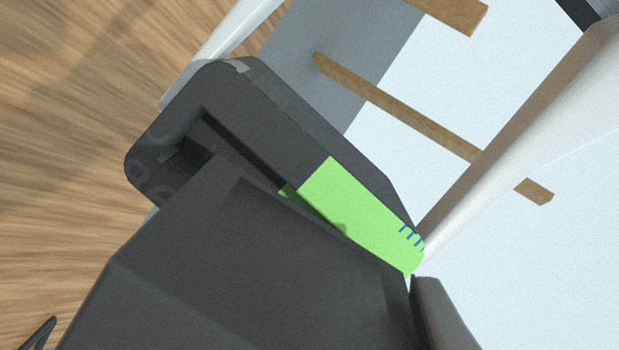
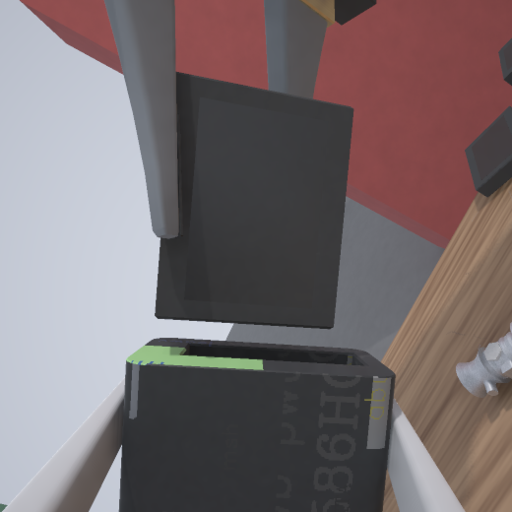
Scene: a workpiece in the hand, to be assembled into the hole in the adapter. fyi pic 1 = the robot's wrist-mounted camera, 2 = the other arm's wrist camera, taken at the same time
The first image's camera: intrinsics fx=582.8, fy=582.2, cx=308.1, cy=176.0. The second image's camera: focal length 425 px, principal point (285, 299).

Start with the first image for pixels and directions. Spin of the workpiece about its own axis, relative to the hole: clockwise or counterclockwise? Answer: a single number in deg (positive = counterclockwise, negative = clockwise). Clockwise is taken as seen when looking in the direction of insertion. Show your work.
Across its leading end, its midline runs from (203, 180) to (381, 292)
Matched to the hole, that would run from (214, 167) to (370, 305)
So it's rolled about 10° counterclockwise
Answer: 10
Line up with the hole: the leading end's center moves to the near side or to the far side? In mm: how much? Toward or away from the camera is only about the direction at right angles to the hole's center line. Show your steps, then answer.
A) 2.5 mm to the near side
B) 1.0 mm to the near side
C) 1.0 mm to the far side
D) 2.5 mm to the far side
The first image: leading end at (294, 237), hole at (260, 206)
The second image: leading end at (244, 321), hole at (274, 353)
Let g be the gap along the axis, d the offset away from the first image's camera, and s the offset to the right in the first image
s ≈ 8.3 mm
In the first image it looks 3.9 mm out along the axis: 0.29 g + 0.95 d - 0.11 s = 3.9
In the second image it looks 7.8 mm out along the axis: 0.98 g + 0.17 d - 0.11 s = 7.8
Solving: g = 8.5 mm, d = 2.5 mm
Answer: A
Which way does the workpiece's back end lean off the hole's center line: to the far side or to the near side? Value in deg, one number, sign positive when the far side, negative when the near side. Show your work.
Leading end at (294, 237)
30 mm back along its center line: (280, 303)
If it were straight, that would be at (286, 301)
The difference has a component of 3.5 px to the far side
At about 6.03 px/mm, that's 3.5 / 6.03 = 0.6 mm
Its back end leans asin(0.6 / 30) = 1° that way, so its leading end points to the near side
Answer: 1
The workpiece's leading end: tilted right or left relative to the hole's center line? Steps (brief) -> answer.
Leading end at (294, 237)
30 mm back along its center line: (280, 303)
If it were straight, that would be at (286, 301)
The difference has a component of 5.5 px left
At about 6.5 px/mm, that's 5.5 / 6.5 = 0.8 mm
Its back end leans asin(0.8 / 30) = 2° that way, so its leading end points right
Answer: right
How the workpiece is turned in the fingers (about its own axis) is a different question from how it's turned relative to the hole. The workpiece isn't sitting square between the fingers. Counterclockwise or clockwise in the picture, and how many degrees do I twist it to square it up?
Counterclockwise, 32°
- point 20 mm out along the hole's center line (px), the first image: (250, 235)
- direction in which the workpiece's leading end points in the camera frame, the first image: [0.05, -0.23, 0.97]
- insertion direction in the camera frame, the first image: [0.01, -0.22, 0.98]
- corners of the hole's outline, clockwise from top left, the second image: (190, 343), (353, 353), (366, 365), (181, 354)
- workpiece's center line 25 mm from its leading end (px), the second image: (252, 225)
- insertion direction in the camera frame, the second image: [-0.07, 0.99, 0.08]
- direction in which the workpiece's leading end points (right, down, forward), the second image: [-0.09, 1.00, 0.04]
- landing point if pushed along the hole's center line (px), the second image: (242, 353)
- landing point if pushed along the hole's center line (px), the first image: (295, 225)
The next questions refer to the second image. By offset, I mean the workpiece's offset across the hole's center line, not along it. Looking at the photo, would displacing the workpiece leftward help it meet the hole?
No
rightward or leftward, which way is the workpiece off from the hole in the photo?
leftward
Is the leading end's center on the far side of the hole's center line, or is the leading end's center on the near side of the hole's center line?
near side
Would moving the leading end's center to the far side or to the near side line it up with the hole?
far side
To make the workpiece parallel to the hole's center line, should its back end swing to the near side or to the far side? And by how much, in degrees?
near side, 2 degrees
